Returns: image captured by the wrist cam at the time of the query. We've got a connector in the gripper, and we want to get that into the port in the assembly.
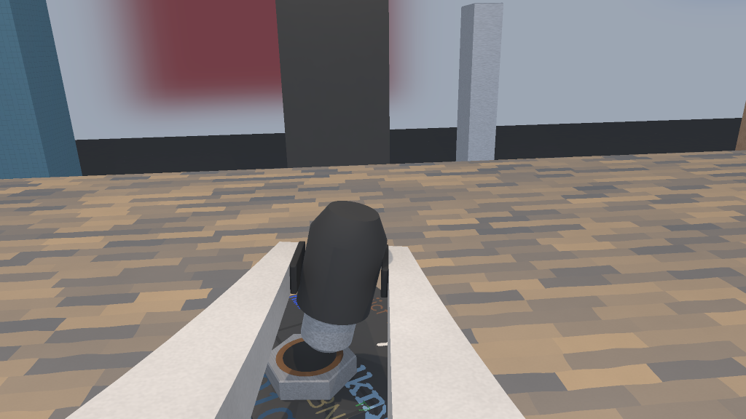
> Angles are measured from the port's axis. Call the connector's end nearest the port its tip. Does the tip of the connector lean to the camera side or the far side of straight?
It leans to the far side, by 3°.
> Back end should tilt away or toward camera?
away
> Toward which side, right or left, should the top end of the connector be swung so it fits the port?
left
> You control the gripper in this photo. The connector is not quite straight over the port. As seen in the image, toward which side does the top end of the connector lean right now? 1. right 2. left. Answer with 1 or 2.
1
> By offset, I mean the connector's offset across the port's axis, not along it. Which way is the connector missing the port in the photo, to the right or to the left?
It's missing it to the right.
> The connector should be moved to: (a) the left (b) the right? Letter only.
a
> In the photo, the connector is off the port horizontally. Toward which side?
The right side
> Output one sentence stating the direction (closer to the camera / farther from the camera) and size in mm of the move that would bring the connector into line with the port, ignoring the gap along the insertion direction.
Move it 2 mm closer to the camera.
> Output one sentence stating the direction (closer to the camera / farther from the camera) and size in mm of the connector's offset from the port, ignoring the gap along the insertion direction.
The connector is 2 mm farther from the camera.
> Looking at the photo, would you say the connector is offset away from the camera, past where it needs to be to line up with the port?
Yes
